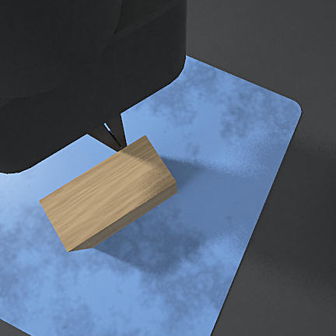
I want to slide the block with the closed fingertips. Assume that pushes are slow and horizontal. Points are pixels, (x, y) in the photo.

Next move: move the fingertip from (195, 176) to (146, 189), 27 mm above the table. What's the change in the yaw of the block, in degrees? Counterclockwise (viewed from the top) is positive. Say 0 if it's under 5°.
0
